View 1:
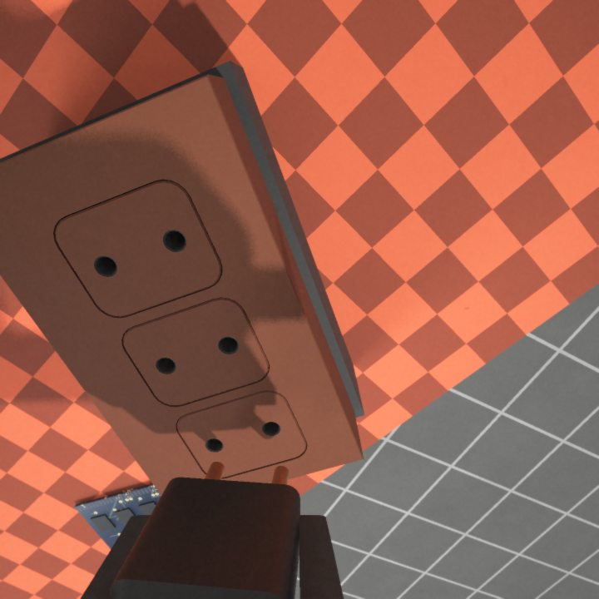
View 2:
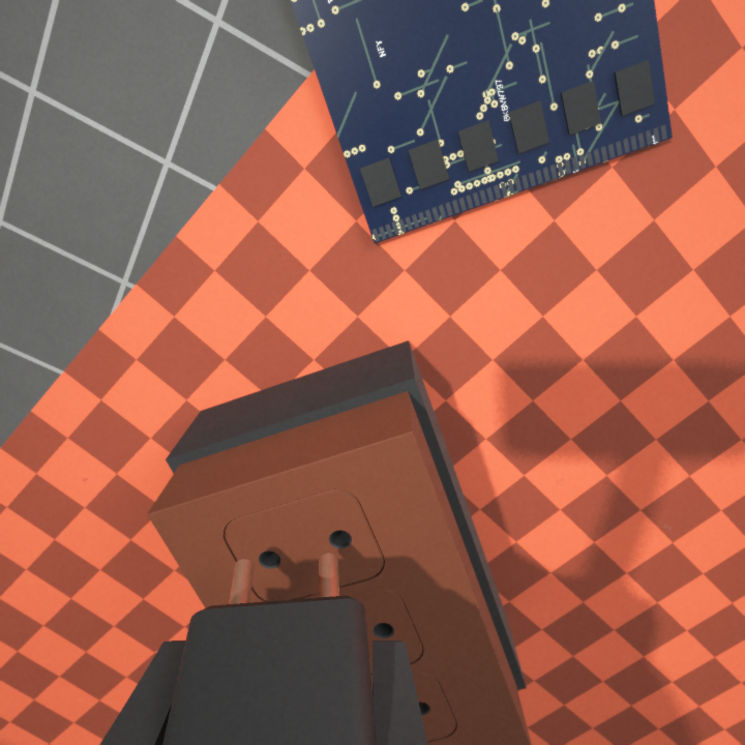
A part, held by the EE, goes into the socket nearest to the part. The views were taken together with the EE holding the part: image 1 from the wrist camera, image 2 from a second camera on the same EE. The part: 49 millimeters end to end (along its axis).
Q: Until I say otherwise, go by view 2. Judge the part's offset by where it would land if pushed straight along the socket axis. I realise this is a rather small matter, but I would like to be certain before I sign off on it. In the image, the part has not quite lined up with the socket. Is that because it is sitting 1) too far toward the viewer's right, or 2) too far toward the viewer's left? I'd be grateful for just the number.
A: 2
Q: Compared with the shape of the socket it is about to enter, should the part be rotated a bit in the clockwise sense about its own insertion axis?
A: No
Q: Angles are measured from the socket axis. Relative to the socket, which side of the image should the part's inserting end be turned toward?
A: Right
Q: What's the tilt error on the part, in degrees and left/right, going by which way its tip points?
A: 8° left
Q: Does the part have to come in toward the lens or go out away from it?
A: out
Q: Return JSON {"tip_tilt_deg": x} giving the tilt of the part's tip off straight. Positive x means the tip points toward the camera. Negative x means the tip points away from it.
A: {"tip_tilt_deg": 8}
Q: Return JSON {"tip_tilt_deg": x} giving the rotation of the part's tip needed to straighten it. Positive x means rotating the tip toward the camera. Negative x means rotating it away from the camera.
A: {"tip_tilt_deg": -8}
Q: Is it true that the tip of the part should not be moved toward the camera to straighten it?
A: Yes
